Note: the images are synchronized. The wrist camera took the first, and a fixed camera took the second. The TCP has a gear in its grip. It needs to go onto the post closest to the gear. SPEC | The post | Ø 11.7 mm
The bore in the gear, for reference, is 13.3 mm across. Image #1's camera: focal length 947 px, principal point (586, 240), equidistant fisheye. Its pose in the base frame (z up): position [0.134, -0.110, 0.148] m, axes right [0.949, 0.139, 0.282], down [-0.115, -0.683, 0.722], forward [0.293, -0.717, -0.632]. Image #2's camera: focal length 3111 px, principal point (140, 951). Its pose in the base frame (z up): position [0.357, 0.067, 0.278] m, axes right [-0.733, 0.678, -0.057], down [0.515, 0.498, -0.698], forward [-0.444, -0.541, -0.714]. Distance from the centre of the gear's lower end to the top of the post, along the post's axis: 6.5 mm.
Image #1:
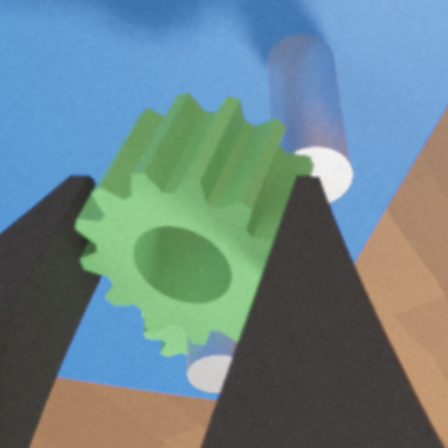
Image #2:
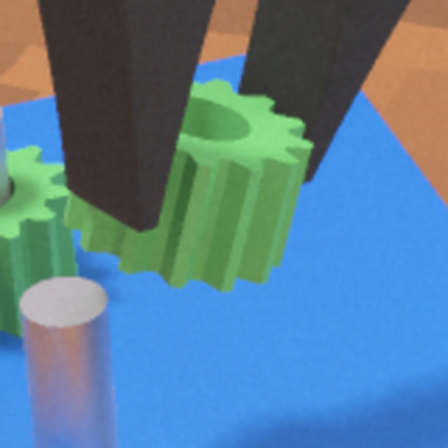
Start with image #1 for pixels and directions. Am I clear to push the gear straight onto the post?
No. Tilt the gear's back end 17.0° right and 4.0° farther from the camera, pivoting on its leading end. Move the gear 14 mm right and 7 mm farther from the camera. Then slide it straight on.
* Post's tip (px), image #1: (313, 177)
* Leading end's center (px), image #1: (219, 181)
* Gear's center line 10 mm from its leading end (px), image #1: (197, 229)
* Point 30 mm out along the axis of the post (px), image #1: (334, 337)
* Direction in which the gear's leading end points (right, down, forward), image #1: [0.00, -0.67, 0.74]
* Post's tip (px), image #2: (63, 301)
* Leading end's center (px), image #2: (172, 238)
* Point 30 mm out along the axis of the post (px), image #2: (45, 99)
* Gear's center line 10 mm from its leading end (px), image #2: (189, 168)
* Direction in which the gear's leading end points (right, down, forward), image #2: [-0.21, 0.78, 0.60]
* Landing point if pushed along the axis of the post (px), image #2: (174, 280)
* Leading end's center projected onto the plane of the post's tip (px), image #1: (218, 150)
